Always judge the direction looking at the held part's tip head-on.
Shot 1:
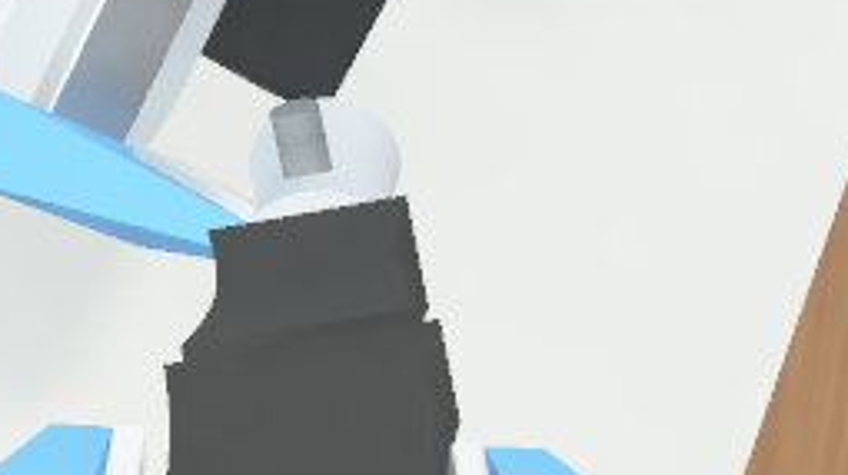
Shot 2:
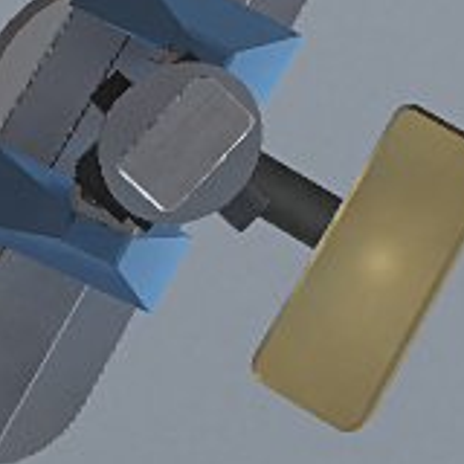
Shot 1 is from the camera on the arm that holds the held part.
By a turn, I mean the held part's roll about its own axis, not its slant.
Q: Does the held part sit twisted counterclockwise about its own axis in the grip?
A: no
